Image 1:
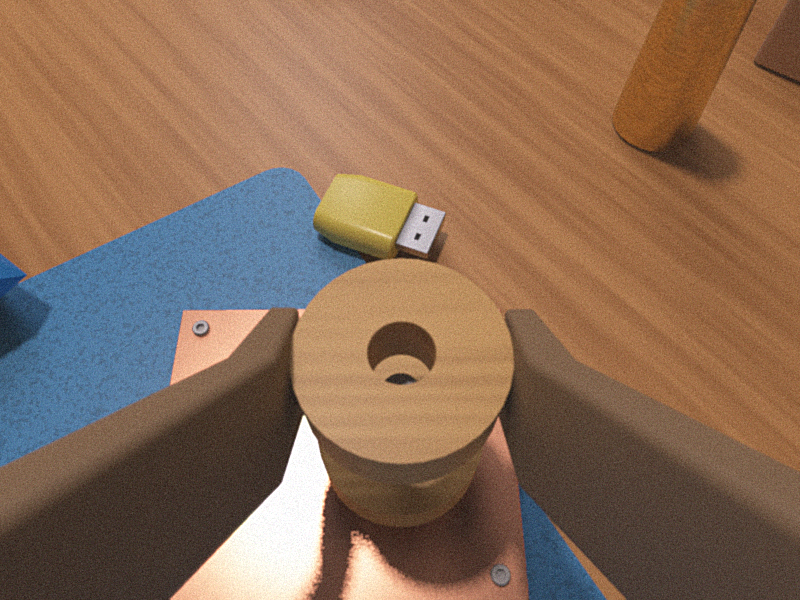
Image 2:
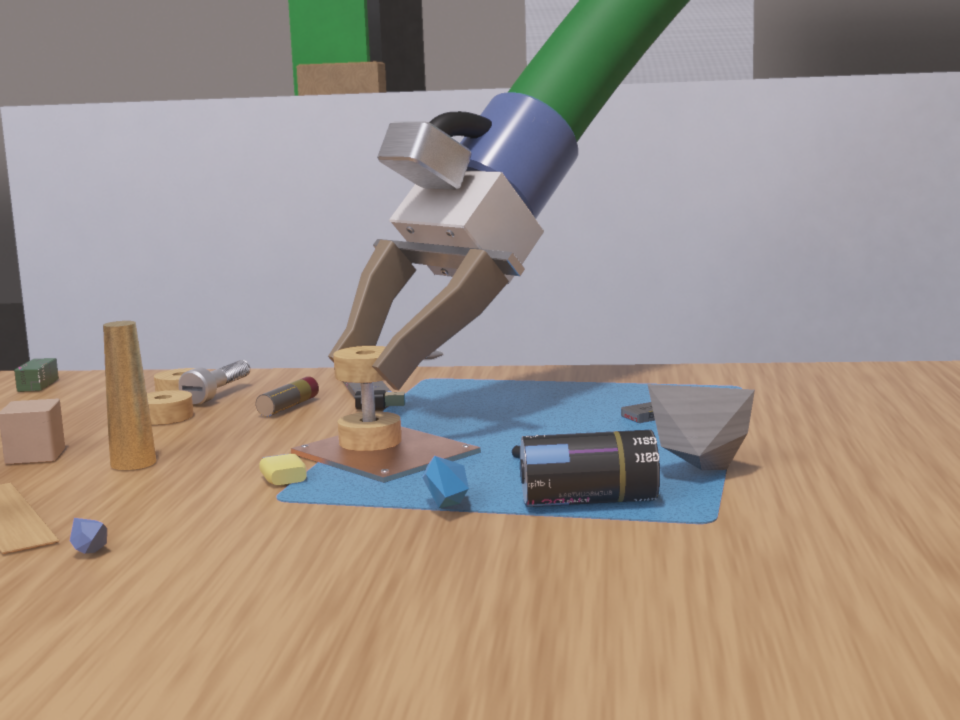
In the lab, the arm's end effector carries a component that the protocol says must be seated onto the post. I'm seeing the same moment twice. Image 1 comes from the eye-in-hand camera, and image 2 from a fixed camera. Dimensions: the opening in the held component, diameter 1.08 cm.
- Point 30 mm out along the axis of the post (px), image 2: (363, 328)
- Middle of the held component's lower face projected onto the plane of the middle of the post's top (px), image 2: (367, 382)
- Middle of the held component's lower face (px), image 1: (401, 383)
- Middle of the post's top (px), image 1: (400, 391)
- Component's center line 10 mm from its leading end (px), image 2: (365, 357)
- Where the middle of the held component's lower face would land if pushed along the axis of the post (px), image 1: (401, 391)
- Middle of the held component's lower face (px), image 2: (366, 375)
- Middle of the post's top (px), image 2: (367, 382)
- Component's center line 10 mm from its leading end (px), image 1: (401, 359)
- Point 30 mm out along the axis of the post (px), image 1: (401, 310)
